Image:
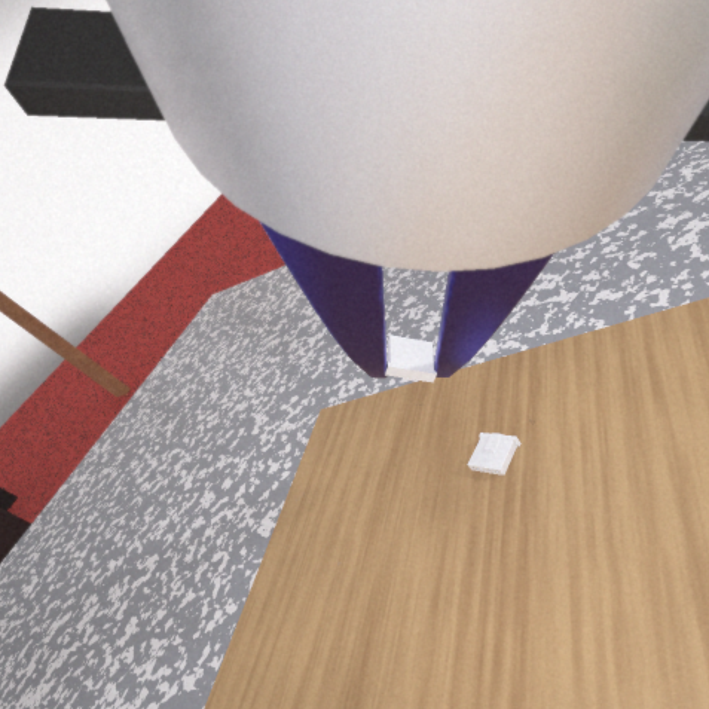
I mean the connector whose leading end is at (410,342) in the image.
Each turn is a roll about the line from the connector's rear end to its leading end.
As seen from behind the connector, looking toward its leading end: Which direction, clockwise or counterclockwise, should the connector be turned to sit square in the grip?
counterclockwise
